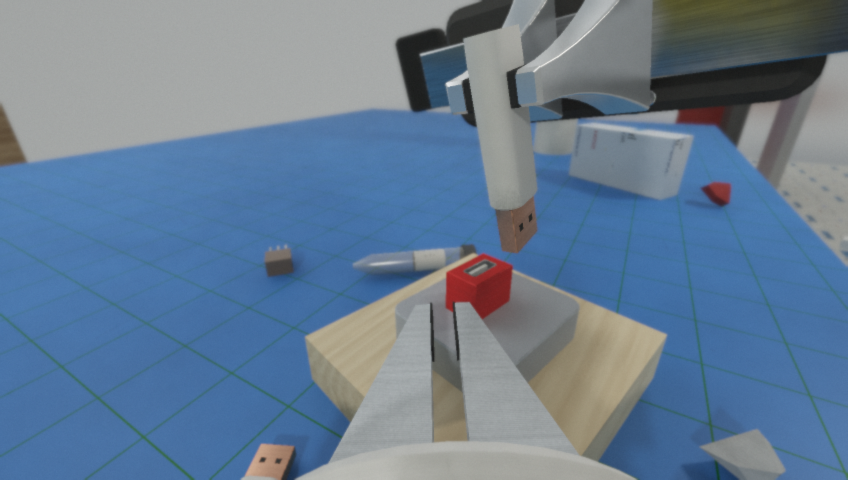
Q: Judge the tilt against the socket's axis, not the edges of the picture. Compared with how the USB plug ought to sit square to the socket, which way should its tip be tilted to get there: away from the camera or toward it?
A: Toward it

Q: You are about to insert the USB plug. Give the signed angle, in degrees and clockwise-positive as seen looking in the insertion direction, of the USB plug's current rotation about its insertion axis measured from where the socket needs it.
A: -8°

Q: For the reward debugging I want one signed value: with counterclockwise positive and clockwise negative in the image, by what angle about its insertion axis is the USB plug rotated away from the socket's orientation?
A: 8°

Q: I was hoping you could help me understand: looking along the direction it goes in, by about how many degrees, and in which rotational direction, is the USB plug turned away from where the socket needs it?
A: 8° counterclockwise

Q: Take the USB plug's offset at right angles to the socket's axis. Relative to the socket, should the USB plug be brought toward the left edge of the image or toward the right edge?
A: It should be brought toward the left edge.

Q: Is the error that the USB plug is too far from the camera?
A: No

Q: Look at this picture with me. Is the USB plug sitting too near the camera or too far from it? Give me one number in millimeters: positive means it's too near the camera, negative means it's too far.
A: +34 mm

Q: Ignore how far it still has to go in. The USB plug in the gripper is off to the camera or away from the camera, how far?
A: To the camera, 34 mm.

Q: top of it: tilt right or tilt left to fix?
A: right
